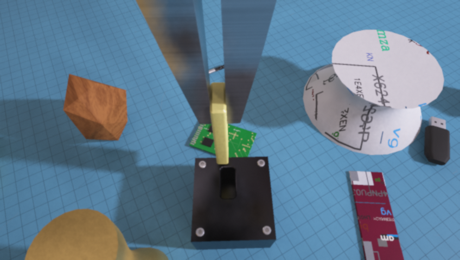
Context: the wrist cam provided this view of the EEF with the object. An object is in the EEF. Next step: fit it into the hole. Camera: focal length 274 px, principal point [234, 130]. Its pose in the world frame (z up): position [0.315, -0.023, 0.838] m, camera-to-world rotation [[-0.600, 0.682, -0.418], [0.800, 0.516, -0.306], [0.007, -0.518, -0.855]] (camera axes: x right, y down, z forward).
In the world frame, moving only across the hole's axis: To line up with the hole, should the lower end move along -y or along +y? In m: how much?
+y, 0.015 m
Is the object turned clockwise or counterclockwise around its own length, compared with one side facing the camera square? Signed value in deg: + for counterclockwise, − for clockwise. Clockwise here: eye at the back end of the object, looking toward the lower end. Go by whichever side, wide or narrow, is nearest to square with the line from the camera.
-4
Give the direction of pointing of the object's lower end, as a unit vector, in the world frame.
[0.00, 0.01, -1.00]
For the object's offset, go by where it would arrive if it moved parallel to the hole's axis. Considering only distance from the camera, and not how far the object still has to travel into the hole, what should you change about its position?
Move it closer to the camera
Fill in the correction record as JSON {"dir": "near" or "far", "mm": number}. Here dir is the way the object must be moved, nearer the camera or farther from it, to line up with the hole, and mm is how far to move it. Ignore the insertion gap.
{"dir": "near", "mm": 20}
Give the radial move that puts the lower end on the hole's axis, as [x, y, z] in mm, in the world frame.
[13.5, 15.0, 0.0]
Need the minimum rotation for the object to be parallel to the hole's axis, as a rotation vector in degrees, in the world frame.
[0, 0, 0]
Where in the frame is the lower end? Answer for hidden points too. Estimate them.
[222, 151]
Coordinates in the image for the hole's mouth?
[227, 182]
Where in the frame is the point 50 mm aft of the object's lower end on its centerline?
[219, 110]
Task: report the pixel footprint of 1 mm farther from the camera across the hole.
1.4
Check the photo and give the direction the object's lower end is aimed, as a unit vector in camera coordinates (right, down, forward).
[0.00, 0.52, 0.86]
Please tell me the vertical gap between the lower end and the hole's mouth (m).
0.007 m
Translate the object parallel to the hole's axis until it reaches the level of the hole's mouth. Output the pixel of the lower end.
[222, 155]
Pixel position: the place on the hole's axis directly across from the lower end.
[227, 178]
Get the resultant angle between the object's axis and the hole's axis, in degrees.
0 deg
